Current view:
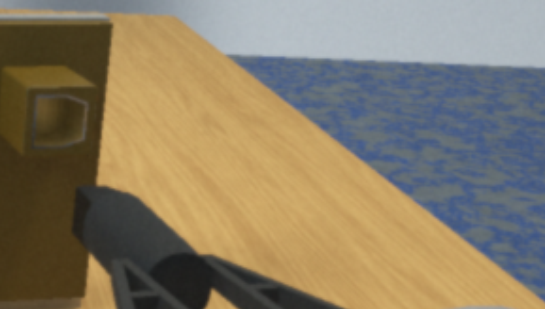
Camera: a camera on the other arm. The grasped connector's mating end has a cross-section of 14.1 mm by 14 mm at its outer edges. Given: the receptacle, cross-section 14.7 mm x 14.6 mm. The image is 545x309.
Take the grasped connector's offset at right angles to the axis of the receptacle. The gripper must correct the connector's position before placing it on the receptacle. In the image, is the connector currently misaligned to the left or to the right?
To the right
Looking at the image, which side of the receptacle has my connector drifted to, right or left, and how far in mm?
Right, 6 mm
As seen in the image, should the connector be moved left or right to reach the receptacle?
Left
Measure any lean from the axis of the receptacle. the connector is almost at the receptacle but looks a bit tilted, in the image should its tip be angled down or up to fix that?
its tip should be angled down.
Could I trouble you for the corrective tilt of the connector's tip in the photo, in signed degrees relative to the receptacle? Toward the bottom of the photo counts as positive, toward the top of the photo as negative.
+2°
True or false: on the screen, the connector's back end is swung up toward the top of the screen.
False
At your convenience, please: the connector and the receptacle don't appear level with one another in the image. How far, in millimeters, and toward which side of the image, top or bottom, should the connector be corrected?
Toward the top, 21 mm
